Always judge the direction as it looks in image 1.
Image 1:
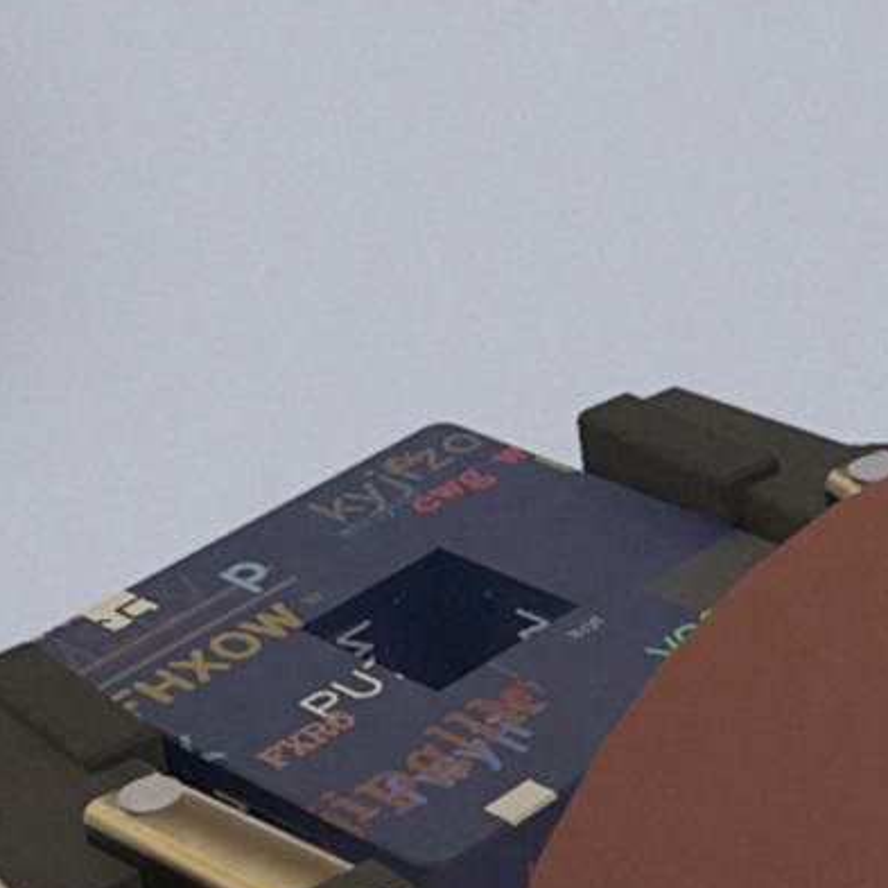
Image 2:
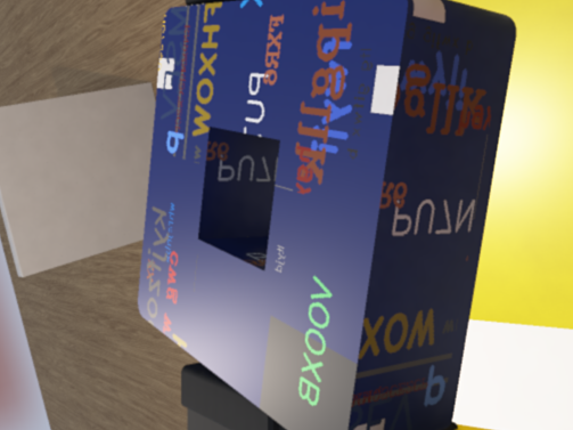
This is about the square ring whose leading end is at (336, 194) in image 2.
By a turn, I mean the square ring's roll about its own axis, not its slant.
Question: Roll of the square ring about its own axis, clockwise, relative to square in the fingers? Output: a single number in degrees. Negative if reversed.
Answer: -10
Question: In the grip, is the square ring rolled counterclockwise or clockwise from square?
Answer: Counterclockwise
